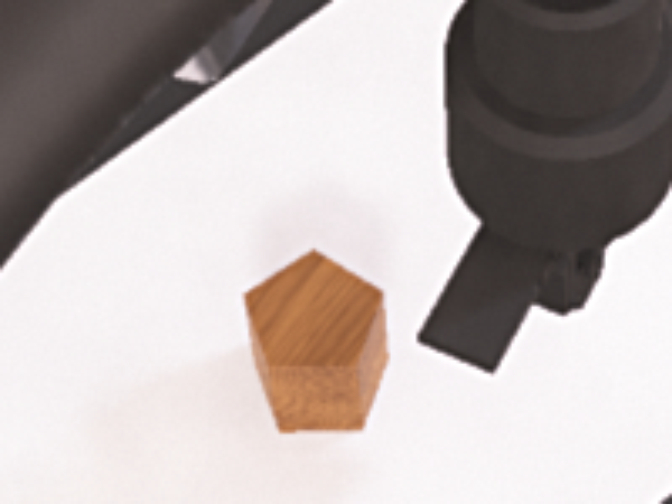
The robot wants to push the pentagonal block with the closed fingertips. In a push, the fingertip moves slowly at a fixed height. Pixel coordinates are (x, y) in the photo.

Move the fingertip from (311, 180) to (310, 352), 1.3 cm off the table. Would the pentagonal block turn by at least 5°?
No.
